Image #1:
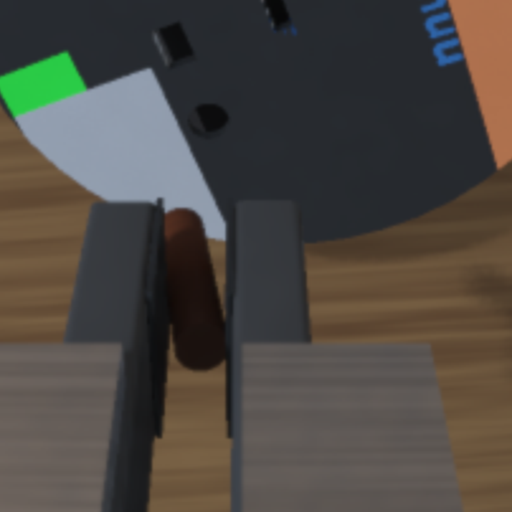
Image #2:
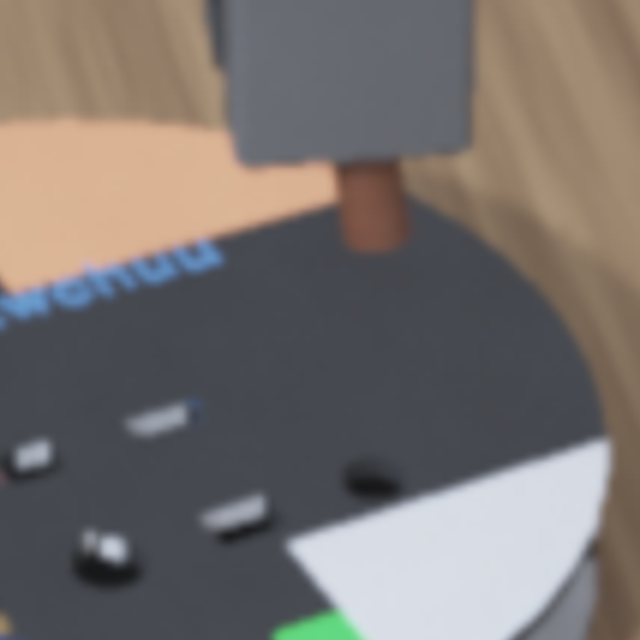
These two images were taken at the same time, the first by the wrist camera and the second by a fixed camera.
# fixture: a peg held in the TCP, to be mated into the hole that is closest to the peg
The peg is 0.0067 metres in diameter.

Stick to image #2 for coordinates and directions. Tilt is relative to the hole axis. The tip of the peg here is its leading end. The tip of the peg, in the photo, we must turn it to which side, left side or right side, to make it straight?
left
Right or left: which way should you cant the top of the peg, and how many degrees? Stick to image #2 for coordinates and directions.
Right, 10.8 degrees
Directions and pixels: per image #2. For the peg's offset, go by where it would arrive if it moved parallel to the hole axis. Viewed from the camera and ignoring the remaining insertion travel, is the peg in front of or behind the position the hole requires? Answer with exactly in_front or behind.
in_front
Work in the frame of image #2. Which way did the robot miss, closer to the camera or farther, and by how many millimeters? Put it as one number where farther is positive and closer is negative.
-3.4 mm
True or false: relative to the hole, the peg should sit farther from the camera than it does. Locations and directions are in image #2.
True
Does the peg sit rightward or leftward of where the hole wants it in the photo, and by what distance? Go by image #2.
Leftward, 0.8 mm
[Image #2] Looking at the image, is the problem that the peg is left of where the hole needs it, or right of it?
It's left of it.
